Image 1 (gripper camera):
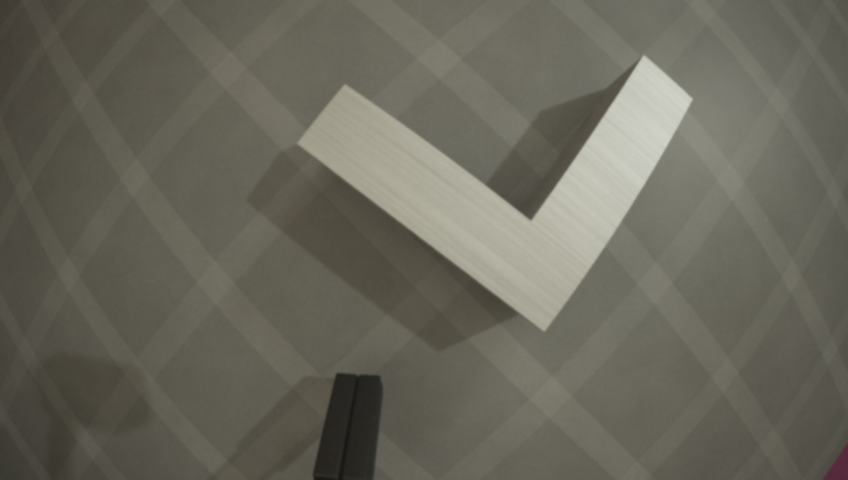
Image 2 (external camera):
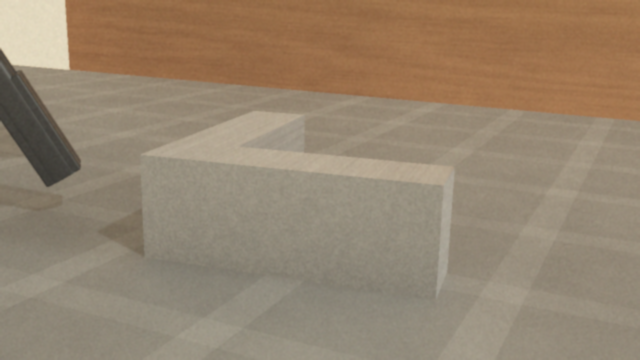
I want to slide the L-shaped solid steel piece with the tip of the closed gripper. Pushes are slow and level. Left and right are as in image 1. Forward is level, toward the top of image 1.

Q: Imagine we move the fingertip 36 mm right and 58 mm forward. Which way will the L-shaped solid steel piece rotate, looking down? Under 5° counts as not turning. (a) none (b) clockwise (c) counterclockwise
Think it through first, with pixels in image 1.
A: The push goes from (359, 387) to (477, 199).
In image 1, it goes mostly up.
The center of mass is at (515, 187).
The push's line passes left of the center of mass.
Pushing up, left of the center of mass, turns it clockwise.
Answer: b

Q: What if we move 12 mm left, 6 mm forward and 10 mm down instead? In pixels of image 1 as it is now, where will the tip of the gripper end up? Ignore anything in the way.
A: (327, 359)

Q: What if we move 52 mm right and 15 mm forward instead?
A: (526, 341)
